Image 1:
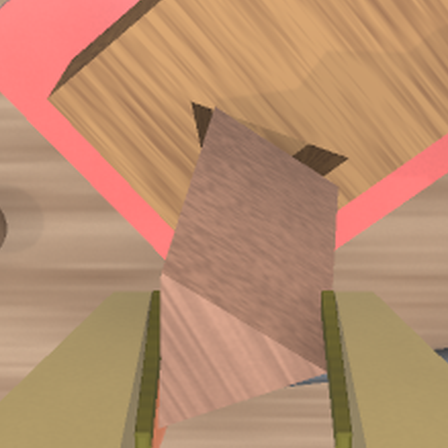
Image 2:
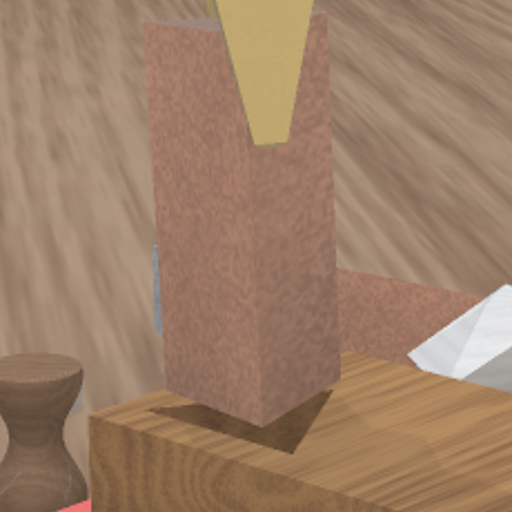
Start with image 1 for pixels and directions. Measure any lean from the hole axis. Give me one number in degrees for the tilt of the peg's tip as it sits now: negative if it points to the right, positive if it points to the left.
-2.4°
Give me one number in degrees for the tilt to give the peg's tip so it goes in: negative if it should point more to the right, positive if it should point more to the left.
+2.4°
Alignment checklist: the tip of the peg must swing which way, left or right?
left
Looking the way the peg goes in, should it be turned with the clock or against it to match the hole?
Against it
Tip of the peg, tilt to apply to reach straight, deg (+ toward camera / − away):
-2.2°
